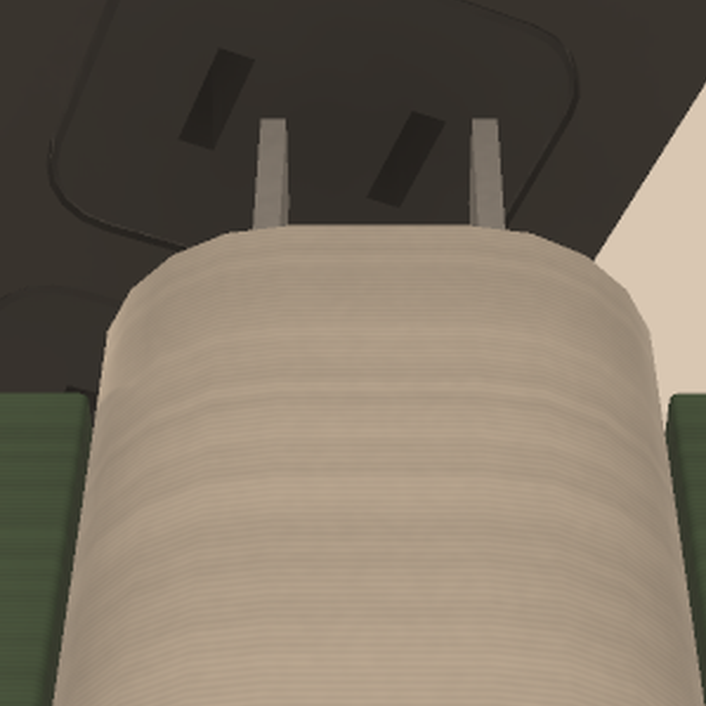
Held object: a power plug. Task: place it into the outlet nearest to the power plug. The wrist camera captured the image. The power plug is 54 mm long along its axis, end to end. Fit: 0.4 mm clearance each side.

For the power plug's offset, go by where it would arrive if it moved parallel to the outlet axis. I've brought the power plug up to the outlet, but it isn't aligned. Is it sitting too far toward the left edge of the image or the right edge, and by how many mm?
The right edge, 3.9 mm
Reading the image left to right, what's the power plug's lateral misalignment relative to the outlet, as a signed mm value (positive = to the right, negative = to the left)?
+3.9 mm
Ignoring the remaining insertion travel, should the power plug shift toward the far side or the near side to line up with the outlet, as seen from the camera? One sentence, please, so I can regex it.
It should shift toward the near side.
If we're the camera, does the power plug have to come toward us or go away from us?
toward us
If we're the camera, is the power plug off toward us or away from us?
away from us
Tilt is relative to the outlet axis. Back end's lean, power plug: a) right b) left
b
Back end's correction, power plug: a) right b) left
a
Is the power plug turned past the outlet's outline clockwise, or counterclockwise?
counterclockwise
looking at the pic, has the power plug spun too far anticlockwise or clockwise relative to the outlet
anticlockwise
